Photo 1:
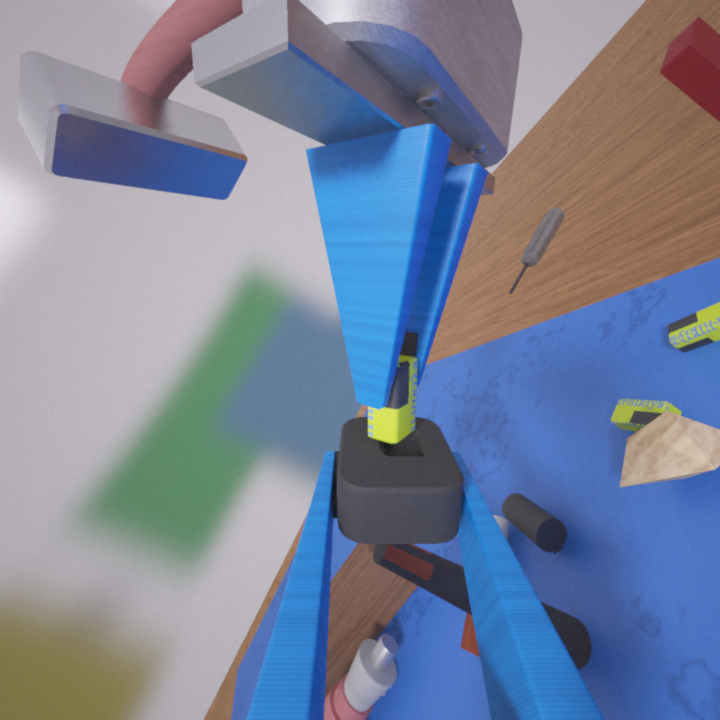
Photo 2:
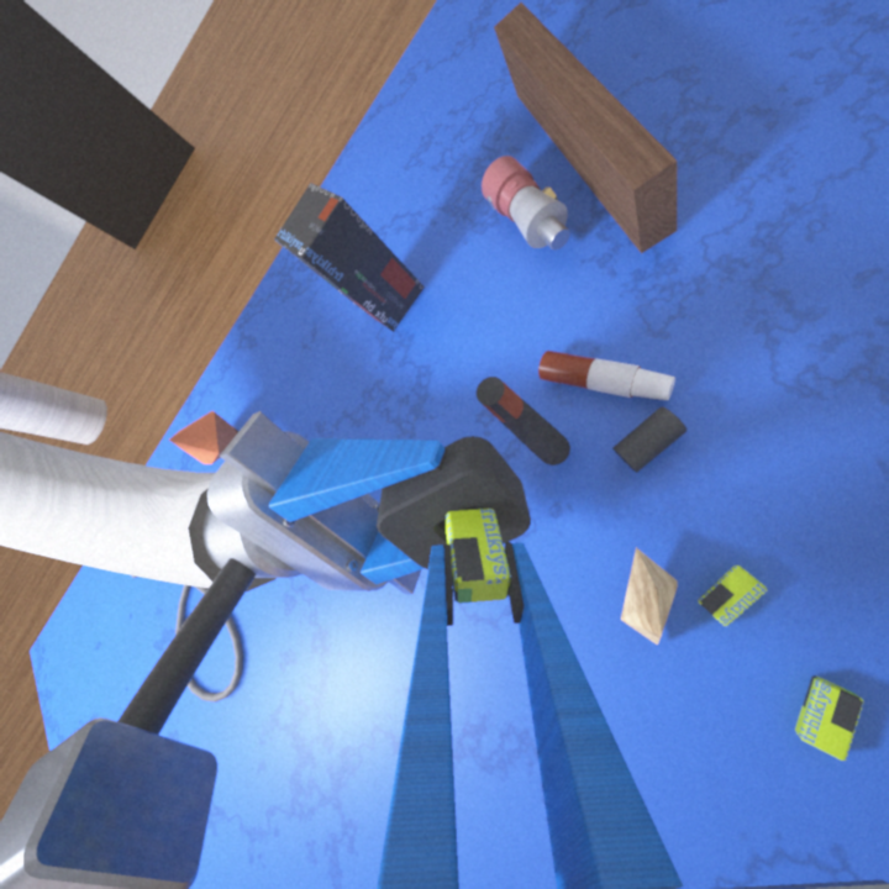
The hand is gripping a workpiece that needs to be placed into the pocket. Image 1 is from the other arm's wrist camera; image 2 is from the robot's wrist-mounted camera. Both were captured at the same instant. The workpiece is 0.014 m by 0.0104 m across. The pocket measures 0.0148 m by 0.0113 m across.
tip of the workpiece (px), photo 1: (392, 434)
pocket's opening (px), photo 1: (402, 440)
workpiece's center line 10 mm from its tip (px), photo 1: (392, 403)
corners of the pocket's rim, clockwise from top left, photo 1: (382, 429), (416, 429), (424, 453), (385, 453)
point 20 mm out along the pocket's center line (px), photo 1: (404, 378)
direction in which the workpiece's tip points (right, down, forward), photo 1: [0.00, 0.98, 0.20]
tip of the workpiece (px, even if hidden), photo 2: (469, 520)
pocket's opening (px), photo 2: (466, 528)
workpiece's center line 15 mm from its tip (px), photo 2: (477, 561)
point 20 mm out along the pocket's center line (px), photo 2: (471, 586)
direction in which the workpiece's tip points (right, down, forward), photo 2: [-0.08, -0.58, 0.81]
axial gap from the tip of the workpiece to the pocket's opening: 0.7 mm
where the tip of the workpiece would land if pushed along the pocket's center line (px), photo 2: (469, 519)
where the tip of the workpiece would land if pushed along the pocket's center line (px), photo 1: (391, 436)
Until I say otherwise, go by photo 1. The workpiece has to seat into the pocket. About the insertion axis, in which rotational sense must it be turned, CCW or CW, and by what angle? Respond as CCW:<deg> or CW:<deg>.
CCW:35
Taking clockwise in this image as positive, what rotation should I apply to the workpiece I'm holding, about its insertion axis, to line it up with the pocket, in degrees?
-35°
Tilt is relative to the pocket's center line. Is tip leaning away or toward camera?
toward
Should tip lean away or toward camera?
away
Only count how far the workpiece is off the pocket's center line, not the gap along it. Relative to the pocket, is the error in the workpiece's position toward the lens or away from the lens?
Away from the lens
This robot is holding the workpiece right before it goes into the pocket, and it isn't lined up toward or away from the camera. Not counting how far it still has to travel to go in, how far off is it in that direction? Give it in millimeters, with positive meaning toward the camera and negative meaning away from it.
-2.5 mm
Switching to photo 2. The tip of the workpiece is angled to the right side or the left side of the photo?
It is angled to the left side.
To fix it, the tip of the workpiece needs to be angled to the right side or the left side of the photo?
It needs to be angled to the right side.
